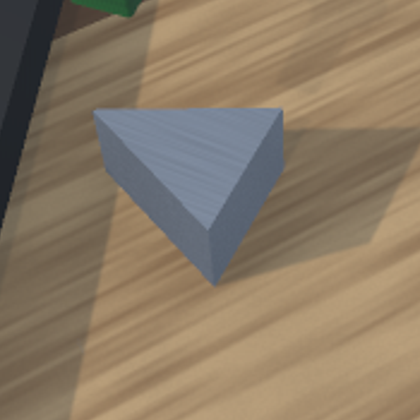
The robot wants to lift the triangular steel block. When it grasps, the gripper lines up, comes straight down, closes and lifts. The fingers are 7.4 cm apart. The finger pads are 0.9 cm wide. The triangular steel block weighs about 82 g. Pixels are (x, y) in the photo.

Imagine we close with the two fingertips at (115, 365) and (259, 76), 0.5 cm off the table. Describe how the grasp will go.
It's held firmly, and lifts cleanly.
